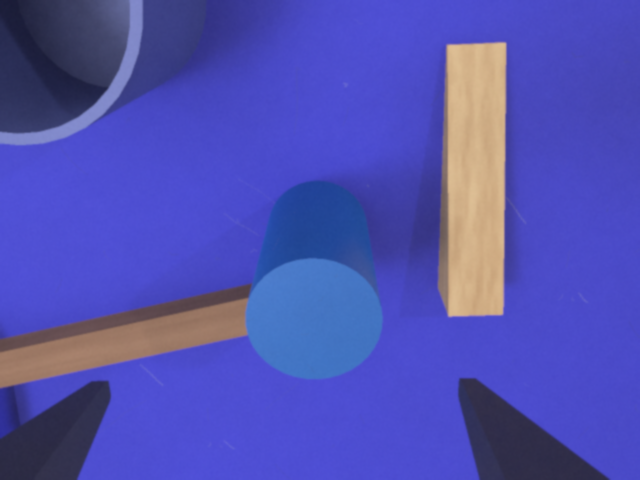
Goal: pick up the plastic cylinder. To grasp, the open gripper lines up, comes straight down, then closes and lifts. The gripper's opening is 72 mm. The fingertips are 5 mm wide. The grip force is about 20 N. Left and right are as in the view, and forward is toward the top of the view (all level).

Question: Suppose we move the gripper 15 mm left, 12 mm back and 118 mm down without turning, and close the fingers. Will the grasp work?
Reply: No.

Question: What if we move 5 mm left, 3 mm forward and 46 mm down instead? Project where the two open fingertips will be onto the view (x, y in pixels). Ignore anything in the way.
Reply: (144, 280) and (407, 277)

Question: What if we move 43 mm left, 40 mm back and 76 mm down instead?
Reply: (72, 352) and (279, 350)

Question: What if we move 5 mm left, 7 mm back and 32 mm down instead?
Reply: (135, 335) and (413, 333)

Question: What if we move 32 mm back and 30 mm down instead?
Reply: (160, 421) and (426, 420)

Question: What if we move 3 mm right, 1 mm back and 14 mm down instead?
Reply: (145, 356) and (461, 353)
